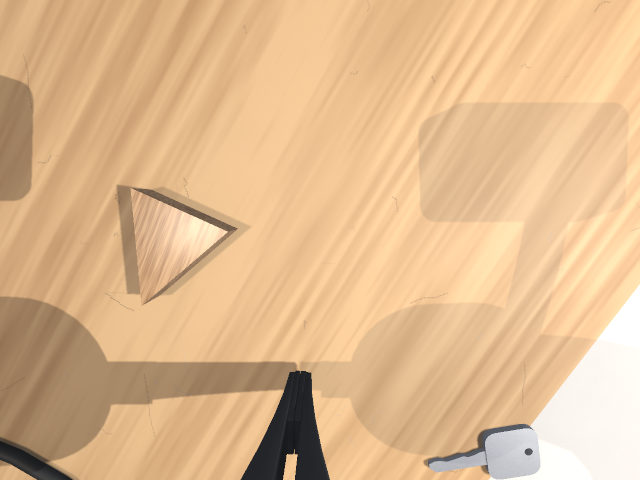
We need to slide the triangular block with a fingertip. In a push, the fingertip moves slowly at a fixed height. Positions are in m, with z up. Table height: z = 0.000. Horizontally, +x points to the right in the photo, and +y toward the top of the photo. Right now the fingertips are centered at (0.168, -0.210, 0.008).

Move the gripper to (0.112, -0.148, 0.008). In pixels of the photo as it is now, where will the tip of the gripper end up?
(175, 254)

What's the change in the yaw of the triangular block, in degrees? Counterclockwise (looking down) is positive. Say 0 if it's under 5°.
-21

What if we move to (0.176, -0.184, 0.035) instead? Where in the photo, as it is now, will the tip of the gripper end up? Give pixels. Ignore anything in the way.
(317, 362)

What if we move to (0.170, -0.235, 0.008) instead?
(304, 432)

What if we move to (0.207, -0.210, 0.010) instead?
(384, 388)
